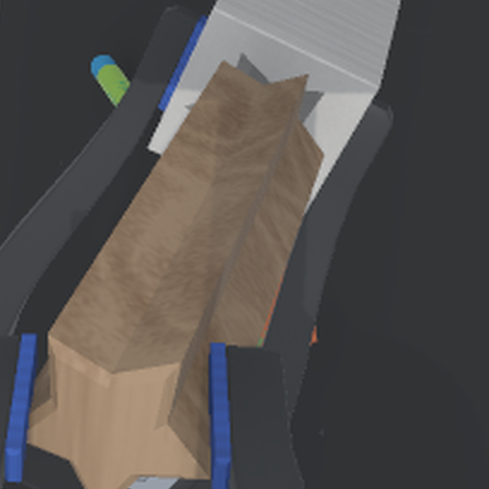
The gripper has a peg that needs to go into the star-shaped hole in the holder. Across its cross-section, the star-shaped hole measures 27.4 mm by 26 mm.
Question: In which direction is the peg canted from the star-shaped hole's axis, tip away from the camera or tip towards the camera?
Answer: away
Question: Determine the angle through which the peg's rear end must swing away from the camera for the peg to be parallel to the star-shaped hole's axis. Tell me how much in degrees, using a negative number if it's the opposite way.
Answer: 9.4
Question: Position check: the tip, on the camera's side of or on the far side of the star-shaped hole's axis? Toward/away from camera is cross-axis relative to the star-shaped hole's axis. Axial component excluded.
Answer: camera's side
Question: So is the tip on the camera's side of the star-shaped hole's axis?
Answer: yes
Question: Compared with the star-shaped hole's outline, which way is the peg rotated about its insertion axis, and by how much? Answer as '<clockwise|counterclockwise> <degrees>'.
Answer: counterclockwise 18.9
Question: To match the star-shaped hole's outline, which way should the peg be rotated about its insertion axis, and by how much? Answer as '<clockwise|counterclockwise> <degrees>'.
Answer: clockwise 18.9
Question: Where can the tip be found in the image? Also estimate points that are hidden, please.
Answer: (259, 120)
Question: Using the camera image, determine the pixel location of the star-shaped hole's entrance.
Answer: (258, 120)
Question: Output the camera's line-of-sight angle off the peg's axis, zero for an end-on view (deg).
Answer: 23.3 degrees
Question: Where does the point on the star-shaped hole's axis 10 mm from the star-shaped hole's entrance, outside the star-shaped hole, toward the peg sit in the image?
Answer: (247, 147)
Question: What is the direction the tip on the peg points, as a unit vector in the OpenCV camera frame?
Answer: [0.25, -0.39, 0.88]
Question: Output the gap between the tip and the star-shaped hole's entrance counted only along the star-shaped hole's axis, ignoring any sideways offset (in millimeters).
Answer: 4 mm
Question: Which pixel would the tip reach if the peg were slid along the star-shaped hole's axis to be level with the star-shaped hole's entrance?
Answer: (263, 109)
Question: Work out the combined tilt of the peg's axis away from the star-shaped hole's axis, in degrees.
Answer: 9.7 degrees
